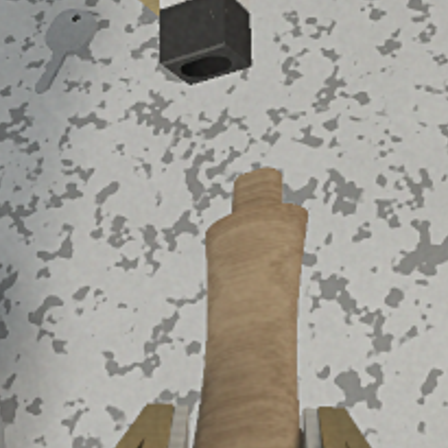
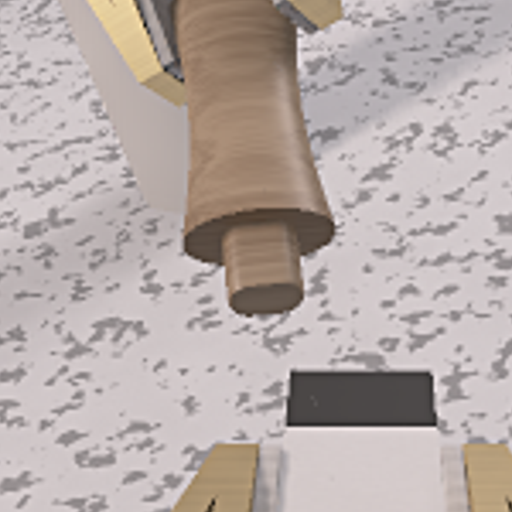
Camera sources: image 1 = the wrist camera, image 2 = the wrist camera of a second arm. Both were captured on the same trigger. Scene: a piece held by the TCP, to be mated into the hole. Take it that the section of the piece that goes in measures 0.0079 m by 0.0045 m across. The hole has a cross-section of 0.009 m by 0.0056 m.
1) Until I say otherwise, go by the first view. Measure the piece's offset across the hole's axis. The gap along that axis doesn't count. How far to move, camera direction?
5.8 mm away from the camera.
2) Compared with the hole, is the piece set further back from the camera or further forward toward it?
Further forward
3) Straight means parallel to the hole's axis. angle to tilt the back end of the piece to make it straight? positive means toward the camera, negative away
-22°
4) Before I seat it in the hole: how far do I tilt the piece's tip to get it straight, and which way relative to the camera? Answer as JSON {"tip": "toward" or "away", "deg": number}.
{"tip": "toward", "deg": 22}
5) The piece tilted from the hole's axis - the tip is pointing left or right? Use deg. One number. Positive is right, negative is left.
+4
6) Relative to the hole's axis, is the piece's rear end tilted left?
yes
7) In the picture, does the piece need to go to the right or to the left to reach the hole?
It needs to go to the left.
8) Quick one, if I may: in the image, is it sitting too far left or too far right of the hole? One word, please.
right
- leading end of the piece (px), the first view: (258, 179)
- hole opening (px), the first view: (206, 66)
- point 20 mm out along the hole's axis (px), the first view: (208, 179)
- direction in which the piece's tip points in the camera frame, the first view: [0.03, -0.75, 0.66]
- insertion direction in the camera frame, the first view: [-0.03, -0.94, 0.33]
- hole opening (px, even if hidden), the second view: (361, 414)
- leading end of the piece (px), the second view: (266, 299)
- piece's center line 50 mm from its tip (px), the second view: (235, 20)
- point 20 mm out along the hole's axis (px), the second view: (361, 321)
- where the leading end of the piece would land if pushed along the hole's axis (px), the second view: (252, 402)
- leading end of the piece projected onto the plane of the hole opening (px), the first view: (253, 48)
